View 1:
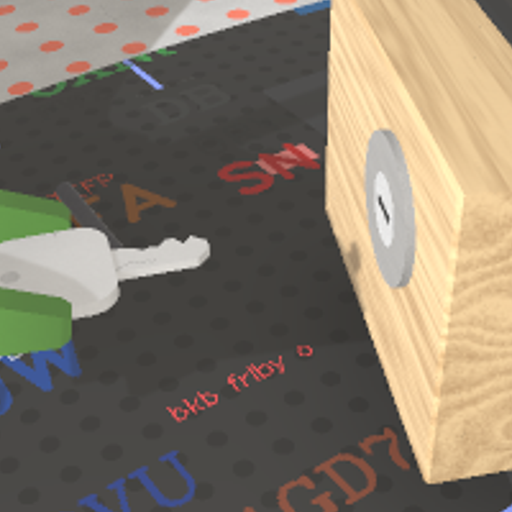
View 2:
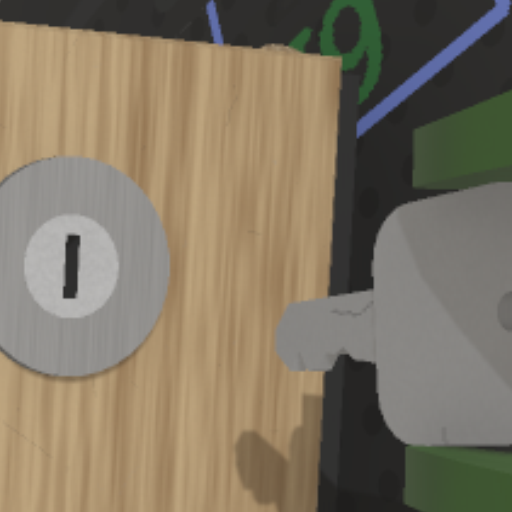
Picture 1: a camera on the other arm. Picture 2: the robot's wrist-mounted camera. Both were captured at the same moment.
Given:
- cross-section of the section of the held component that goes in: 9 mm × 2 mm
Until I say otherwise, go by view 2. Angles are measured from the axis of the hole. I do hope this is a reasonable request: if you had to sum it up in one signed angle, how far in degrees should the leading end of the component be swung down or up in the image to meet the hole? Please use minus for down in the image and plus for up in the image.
+5.8°
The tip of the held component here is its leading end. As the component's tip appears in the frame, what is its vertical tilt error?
Tip tilted down
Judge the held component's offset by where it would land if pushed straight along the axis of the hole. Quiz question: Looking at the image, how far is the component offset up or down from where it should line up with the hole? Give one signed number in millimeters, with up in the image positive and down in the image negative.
-9.8 mm
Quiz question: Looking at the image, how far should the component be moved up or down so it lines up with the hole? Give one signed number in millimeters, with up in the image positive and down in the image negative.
+9.8 mm
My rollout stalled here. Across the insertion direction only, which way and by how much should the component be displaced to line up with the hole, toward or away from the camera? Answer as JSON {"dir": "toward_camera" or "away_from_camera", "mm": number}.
{"dir": "toward_camera", "mm": 10.9}
